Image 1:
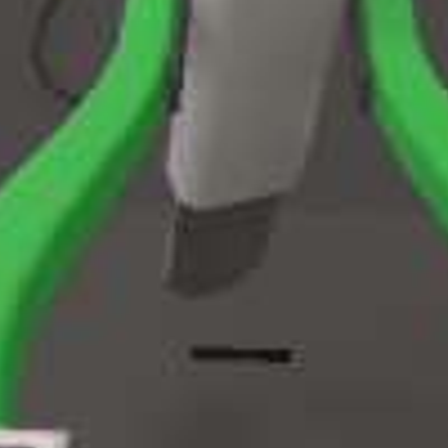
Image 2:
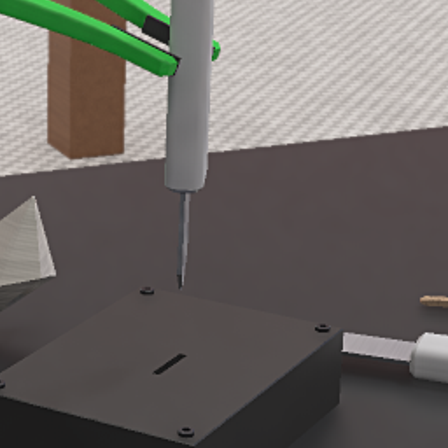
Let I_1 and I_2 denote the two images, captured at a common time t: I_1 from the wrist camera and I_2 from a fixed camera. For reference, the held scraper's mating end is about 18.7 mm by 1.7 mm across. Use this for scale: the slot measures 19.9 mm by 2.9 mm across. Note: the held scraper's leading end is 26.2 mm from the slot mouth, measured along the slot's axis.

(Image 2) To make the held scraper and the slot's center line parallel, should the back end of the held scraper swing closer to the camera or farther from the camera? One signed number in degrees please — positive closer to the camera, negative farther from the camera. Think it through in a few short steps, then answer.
Lower end at (181, 284)
50 mm back along its center line: (187, 144)
If it were straight, that would be at (185, 139)
The difference has a component of 4.0 px closer to the camera
At about 0.87 px/mm, that's 4.0 / 0.87 = 4.6 mm
Its back end leans asin(4.6 / 50) = 5° that way, so its lower end points farther from the camera
Answer: -5
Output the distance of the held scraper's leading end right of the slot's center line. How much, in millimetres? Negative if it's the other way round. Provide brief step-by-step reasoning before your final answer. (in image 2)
Lower end at (181, 284), slot at (169, 364)
Gap along the axis ≈ 26.2 mm
Pushed straight in, it lands at (179, 357)
Its miss has a component of 9.2 px right
Scale that way ≈ 3.01 px/mm
Offset = 9.2 / 3.01 = 3.1 mm
Answer: 3.1
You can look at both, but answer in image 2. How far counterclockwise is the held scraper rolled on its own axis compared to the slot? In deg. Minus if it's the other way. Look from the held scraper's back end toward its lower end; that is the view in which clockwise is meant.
22
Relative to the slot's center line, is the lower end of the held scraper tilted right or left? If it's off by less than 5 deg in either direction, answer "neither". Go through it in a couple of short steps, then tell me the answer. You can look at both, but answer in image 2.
Lower end at (181, 284)
50 mm back along its center line: (187, 144)
If it were straight, that would be at (185, 139)
The difference has a component of 1.3 px right
At about 3.14 px/mm, that's 1.3 / 3.14 = 0.4 mm
Its back end leans asin(0.4 / 50) = 0° that way
Answer: neither
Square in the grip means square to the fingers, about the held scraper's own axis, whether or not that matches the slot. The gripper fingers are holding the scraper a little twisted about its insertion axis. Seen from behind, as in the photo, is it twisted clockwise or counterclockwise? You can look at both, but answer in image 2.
Counterclockwise
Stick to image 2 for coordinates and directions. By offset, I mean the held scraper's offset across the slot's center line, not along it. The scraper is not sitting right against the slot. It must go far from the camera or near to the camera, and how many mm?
Near to the camera, by 6.2 mm.
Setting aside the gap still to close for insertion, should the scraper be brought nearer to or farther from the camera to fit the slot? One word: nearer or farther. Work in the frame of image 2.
nearer
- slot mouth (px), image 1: (240, 354)
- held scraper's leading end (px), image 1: (209, 292)
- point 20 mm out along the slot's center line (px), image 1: (245, 309)
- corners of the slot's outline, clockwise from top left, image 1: (191, 346), (290, 349), (290, 362), (190, 359)
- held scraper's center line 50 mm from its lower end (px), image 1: (243, 125)
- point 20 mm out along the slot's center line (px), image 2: (171, 308)
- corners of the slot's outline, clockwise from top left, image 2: (151, 373), (179, 353), (187, 355), (159, 374)
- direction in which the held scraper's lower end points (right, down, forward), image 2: [0.03, 0.91, 0.42]
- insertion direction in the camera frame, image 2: [0.03, 0.94, 0.34]
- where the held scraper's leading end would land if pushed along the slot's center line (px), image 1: (205, 354)
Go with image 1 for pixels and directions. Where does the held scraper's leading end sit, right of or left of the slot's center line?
left
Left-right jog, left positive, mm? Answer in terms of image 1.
-6.9 mm
